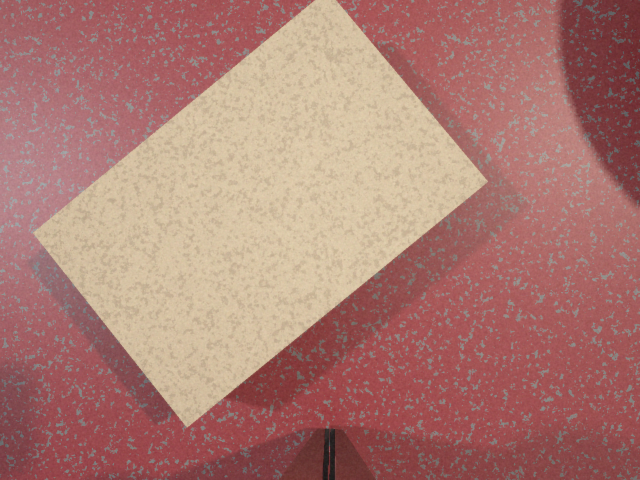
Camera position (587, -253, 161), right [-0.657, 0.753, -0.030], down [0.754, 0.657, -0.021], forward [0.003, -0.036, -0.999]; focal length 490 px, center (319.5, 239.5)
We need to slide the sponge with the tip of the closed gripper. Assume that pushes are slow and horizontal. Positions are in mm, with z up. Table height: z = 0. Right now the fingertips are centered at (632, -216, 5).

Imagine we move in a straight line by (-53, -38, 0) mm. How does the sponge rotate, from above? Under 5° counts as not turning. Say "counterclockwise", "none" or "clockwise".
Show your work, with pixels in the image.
The push goes from (329, 434) to (349, 229).
In the image, it goes mostly up.
The center of mass is at (265, 211). Projected to the push's height, it's at (269, 214).
The push's line passes right of the center of mass.
Pushing up, right of the center of mass, turns it counterclockwise.
Answer: counterclockwise
